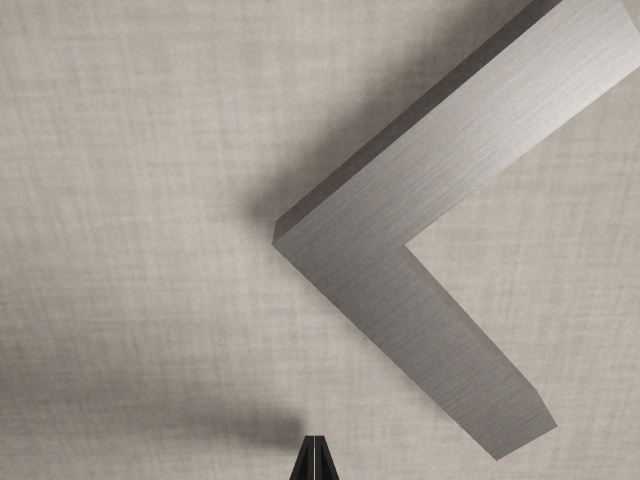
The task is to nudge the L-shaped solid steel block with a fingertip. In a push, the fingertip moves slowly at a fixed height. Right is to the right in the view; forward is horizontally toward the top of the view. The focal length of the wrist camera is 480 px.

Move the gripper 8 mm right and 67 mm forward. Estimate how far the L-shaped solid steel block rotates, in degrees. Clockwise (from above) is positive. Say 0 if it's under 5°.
16

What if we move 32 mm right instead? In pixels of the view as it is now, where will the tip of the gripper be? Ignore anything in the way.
(423, 454)

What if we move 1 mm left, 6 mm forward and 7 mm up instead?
(309, 460)
